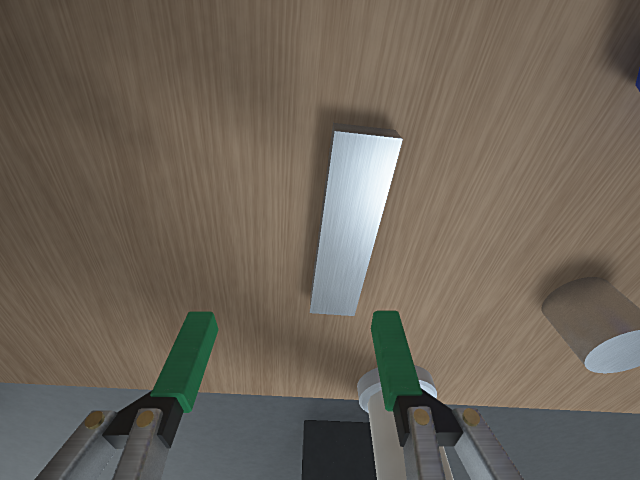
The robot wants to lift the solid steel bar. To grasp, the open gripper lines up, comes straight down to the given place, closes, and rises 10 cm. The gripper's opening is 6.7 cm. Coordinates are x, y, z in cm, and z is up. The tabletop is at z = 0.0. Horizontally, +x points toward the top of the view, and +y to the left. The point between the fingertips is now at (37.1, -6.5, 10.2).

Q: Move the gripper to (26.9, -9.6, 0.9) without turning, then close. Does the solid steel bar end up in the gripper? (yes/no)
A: no

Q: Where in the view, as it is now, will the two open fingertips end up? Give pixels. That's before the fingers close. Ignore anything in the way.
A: (303, 311) and (378, 310)

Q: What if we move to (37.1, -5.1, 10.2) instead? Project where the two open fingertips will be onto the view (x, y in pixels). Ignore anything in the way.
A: (183, 321) and (338, 320)

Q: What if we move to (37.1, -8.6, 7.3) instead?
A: (272, 275) and (403, 275)

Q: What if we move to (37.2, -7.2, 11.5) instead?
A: (223, 344) and (393, 344)

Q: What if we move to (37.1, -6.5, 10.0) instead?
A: (217, 317) and (371, 316)

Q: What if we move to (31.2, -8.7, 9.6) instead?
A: (279, 379) and (397, 378)

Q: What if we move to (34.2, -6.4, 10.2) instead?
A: (226, 359) and (362, 358)

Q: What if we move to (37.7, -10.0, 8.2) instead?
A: (298, 276) and (438, 276)
